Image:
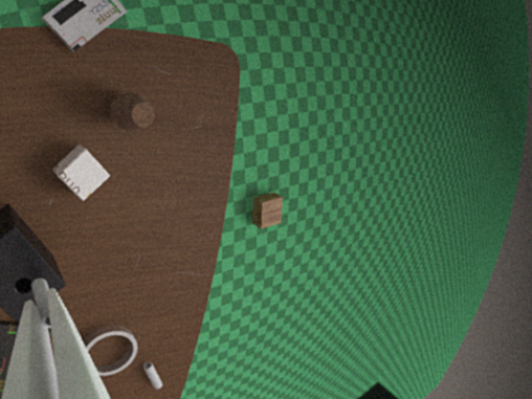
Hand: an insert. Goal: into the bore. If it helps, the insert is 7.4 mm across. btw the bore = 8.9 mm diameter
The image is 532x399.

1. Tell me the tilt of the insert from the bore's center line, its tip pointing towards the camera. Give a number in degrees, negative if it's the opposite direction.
-1

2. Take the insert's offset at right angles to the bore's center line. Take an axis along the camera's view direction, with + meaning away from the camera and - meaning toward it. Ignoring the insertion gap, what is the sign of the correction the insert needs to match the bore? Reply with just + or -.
+
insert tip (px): (39, 285)
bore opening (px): (23, 286)
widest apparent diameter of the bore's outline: 18 px
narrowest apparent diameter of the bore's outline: 15 px
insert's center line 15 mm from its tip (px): (44, 301)
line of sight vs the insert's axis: 31 degrees
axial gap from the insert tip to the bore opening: 6.3 mm
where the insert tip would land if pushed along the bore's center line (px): (37, 278)
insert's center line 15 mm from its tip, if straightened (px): (44, 302)
